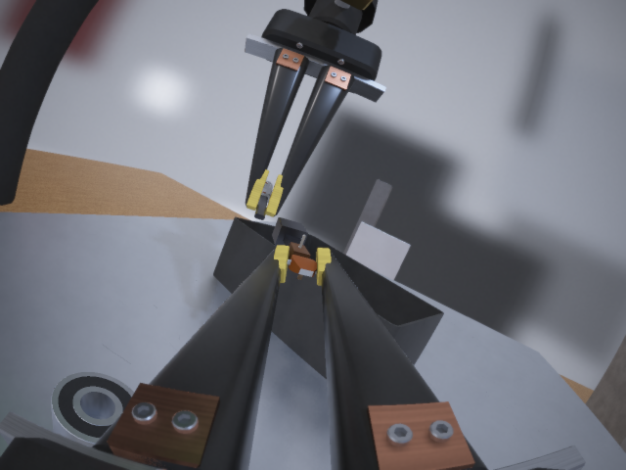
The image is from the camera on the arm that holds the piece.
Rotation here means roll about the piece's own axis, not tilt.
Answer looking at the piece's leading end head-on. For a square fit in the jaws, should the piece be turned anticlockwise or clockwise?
clockwise
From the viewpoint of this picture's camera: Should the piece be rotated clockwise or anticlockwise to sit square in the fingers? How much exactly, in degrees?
anticlockwise, 17°
